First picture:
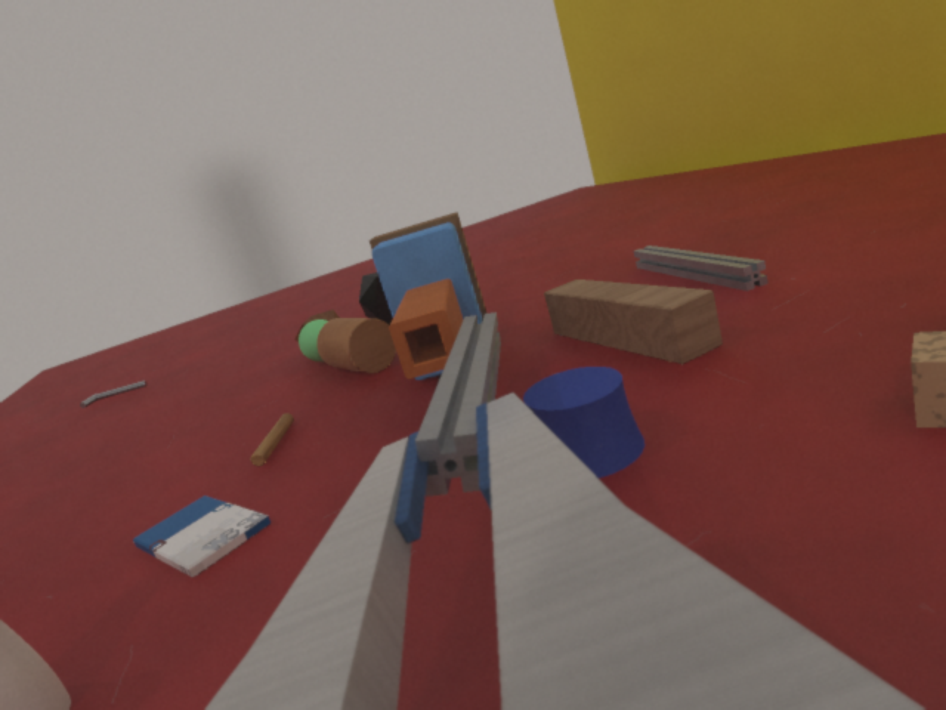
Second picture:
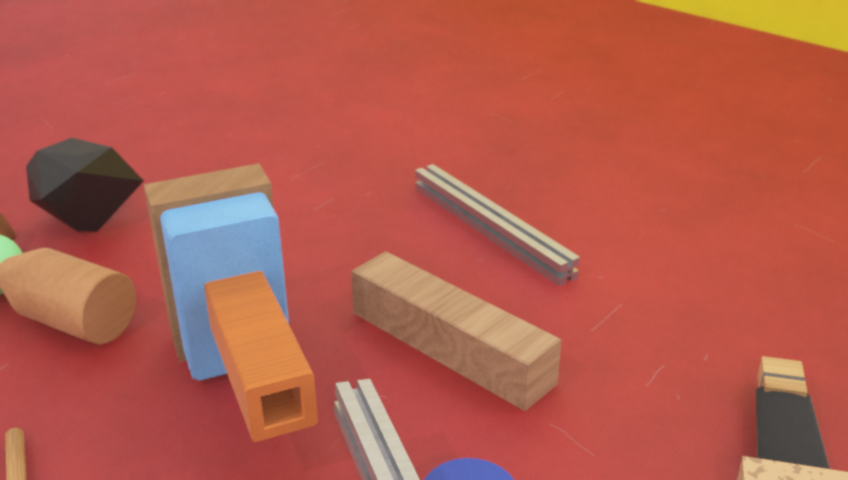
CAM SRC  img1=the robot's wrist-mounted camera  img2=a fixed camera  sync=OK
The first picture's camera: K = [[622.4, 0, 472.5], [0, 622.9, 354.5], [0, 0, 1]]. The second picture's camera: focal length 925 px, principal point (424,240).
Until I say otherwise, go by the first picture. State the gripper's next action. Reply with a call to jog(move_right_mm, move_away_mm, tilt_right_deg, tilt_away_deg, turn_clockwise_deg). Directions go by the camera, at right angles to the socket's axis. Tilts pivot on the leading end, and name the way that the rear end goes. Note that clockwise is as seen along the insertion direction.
jog(-17.9, 7.5, 4, 2, -7)

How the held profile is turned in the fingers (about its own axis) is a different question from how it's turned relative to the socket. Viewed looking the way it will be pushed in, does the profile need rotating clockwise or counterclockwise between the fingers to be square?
counterclockwise

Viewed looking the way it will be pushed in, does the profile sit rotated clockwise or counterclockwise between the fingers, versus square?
clockwise
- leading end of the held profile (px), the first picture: (483,330)
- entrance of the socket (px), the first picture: (425,344)
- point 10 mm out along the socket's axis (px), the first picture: (423,353)
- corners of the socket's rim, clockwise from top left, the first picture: (403,333), (436,324), (446,355), (414,365)
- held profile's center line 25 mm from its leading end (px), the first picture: (478,350)
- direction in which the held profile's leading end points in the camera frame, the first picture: [0.07, -0.26, 0.96]
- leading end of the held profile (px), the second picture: (351,395)
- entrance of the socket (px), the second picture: (282,407)
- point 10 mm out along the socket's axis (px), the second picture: (292,430)
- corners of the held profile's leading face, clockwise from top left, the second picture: (335,383), (370,378), (367,407), (333,412)
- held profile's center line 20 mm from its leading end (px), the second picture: (371,439)
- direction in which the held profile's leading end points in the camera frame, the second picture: [-0.33, -0.45, 0.83]
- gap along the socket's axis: 3.0 mm
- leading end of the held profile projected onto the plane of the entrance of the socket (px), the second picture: (348,389)
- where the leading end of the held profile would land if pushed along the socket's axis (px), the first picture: (482,327)

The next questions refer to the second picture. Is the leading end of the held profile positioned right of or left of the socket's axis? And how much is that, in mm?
18.7 mm right

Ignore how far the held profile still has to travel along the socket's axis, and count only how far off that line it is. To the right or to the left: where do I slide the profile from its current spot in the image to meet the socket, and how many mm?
To the left, 18.7 mm
